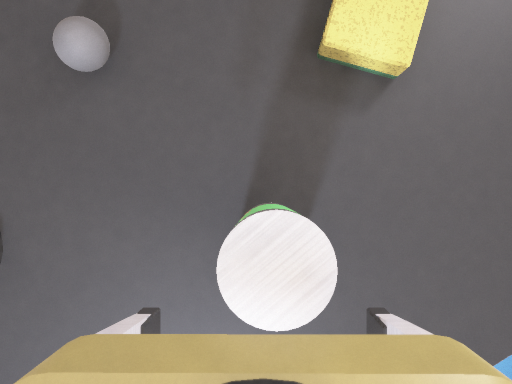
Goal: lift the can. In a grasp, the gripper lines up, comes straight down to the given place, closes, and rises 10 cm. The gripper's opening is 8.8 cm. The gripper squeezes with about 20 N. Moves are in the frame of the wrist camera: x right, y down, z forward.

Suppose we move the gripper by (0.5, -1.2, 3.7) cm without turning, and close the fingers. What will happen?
It's held firmly, and lifts cleanly.
